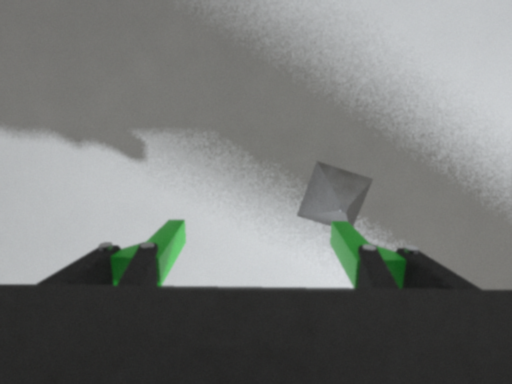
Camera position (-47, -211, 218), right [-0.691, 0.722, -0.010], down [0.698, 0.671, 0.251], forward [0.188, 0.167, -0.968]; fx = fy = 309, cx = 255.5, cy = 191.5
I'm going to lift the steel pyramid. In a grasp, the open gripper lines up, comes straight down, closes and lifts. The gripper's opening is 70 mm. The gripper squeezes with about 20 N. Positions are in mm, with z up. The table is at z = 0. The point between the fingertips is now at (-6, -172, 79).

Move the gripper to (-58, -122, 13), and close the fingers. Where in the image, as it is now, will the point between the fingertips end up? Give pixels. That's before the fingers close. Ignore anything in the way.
(363, 193)

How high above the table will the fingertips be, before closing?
13 mm

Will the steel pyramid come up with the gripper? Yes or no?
No
